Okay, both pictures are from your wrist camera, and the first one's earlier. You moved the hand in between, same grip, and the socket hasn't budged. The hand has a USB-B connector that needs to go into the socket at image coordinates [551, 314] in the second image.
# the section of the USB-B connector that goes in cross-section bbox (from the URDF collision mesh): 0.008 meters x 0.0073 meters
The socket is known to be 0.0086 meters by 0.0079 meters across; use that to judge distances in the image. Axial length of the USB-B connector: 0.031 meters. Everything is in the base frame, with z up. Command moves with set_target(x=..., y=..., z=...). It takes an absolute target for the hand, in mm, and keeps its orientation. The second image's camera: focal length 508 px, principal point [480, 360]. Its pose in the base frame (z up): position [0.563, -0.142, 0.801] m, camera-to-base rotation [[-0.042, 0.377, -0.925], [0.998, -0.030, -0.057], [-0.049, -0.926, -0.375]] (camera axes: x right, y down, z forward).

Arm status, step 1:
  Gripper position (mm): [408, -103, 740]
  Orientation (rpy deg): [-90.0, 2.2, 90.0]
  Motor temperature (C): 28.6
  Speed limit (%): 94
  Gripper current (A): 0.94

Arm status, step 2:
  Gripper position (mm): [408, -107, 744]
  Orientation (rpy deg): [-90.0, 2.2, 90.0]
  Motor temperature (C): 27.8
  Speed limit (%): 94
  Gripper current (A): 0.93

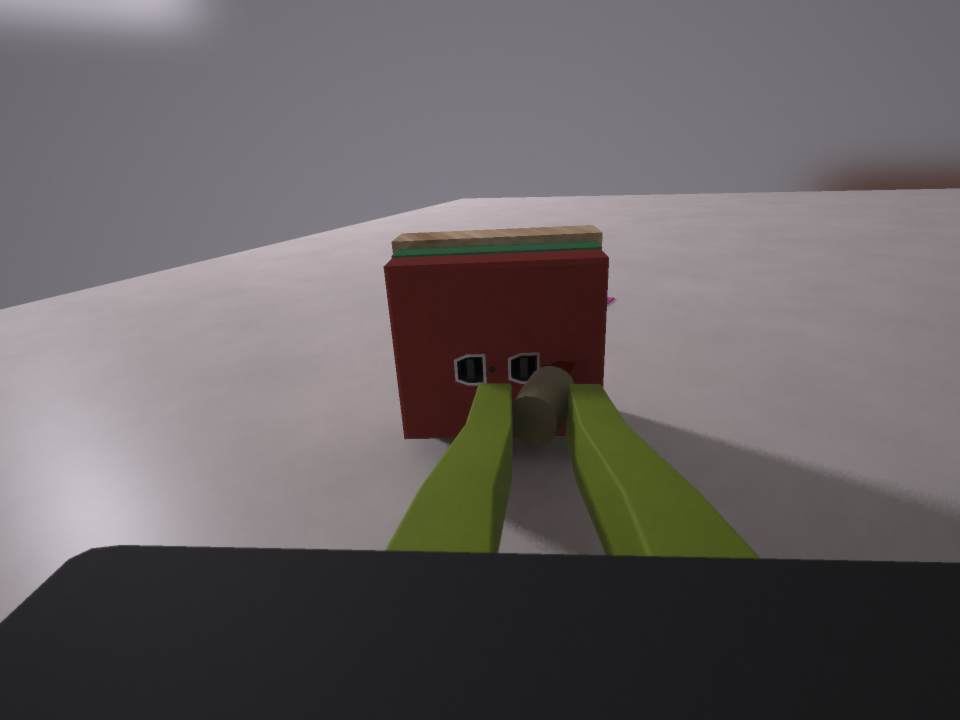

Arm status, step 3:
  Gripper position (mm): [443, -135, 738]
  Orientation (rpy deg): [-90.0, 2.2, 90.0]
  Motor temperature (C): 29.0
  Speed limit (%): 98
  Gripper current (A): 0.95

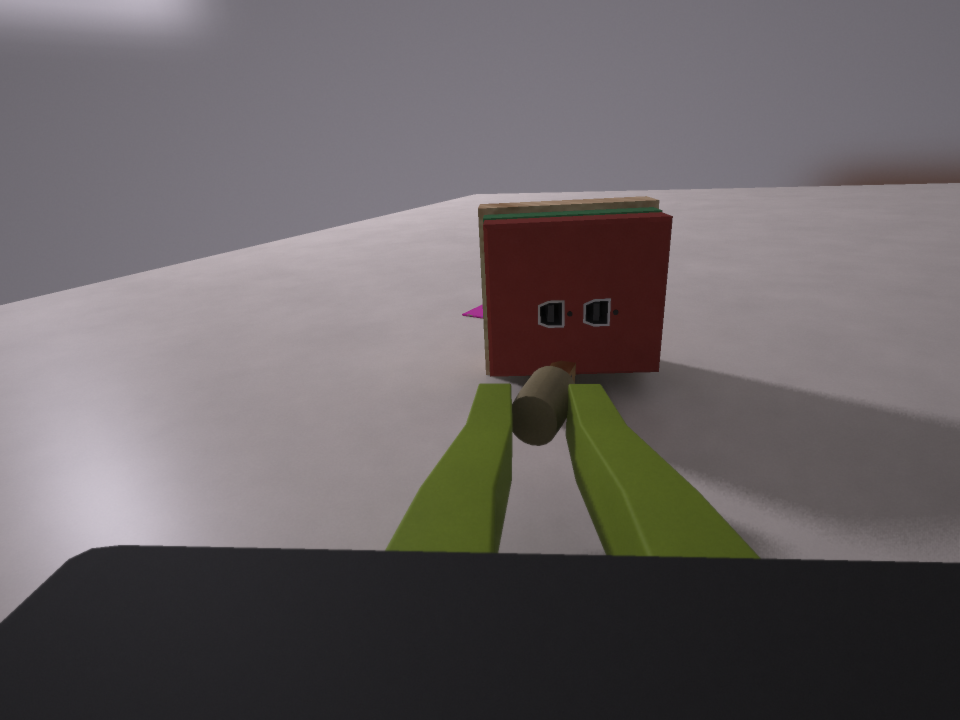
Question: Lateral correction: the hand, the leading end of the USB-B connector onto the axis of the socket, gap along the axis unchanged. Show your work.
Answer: Now at [443, -135, 738]
Move by [0, 0, 7]
x: 443 + 0 = 443
y: -135 + 0 = -135
z: 738 + 7 = 745
So: set_target(x=443, y=-135, z=745)

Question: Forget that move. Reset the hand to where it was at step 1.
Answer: set_target(x=408, y=-103, z=740)
